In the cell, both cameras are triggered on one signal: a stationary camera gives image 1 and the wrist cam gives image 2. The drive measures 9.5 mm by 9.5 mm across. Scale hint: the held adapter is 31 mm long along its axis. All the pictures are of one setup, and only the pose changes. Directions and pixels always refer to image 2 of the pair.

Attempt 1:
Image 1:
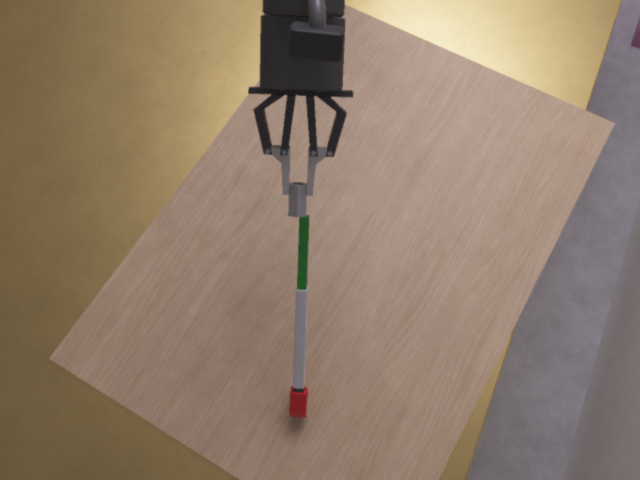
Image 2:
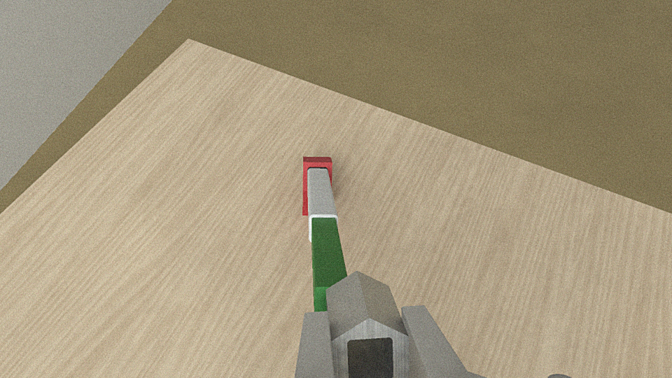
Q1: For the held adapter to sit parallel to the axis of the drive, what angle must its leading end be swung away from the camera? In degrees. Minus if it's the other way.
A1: -0.5
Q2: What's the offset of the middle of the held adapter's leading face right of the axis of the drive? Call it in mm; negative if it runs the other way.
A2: +6.8
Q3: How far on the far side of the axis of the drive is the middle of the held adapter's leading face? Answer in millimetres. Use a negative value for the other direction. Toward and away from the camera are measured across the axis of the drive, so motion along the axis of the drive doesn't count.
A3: +1.4
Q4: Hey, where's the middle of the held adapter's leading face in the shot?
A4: [357, 304]
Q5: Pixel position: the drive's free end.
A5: [332, 303]
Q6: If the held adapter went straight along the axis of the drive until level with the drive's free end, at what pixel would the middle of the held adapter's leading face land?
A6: [357, 304]
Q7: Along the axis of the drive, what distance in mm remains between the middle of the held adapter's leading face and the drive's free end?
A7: 0.2 mm

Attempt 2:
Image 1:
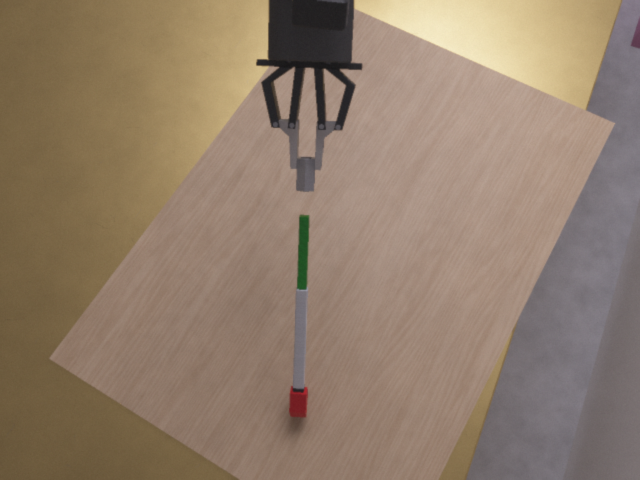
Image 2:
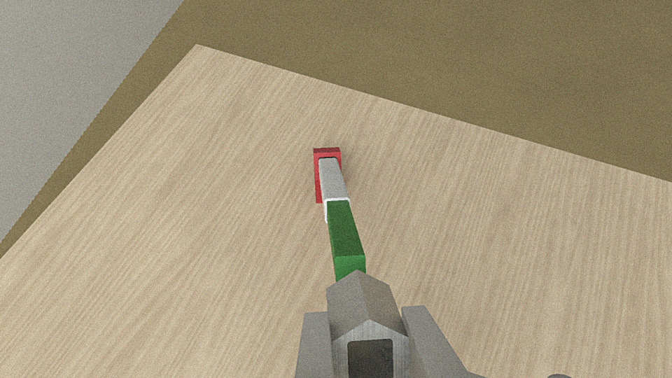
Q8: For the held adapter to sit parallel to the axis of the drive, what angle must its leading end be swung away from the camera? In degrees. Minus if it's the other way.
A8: 0.0
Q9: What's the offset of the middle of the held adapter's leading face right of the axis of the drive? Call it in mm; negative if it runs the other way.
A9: 0.0
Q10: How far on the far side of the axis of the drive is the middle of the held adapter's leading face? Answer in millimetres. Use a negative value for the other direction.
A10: 0.0
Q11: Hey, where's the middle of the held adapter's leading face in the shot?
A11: [357, 303]
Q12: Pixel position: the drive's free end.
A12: [350, 270]
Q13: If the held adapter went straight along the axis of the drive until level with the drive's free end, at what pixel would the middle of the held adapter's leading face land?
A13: [350, 270]
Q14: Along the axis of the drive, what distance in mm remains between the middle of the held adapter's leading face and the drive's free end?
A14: 25.0 mm

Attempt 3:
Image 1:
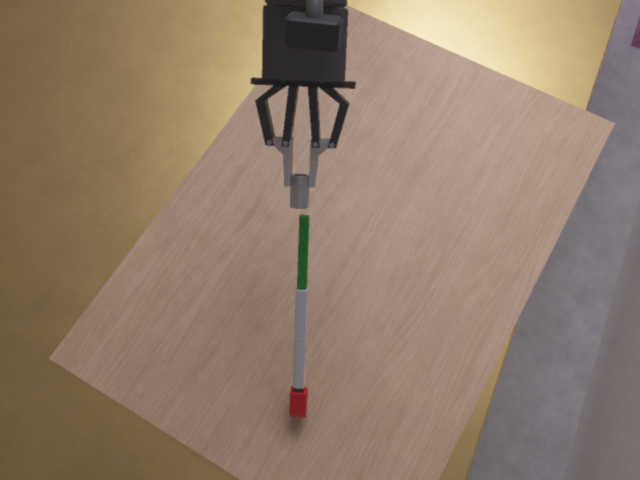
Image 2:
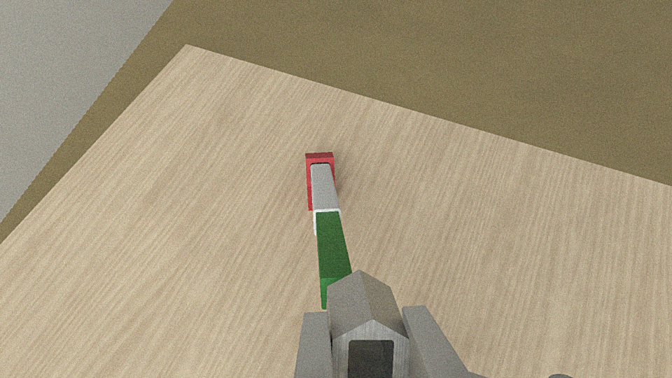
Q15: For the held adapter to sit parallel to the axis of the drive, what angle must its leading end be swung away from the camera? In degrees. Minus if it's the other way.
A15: 0.0
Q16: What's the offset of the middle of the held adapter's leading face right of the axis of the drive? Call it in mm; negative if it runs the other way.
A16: +5.1
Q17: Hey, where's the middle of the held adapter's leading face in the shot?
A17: [358, 303]
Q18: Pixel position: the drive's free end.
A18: [337, 293]
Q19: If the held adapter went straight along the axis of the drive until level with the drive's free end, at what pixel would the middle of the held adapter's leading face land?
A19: [355, 290]
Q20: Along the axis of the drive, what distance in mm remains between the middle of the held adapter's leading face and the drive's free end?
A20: 8.5 mm
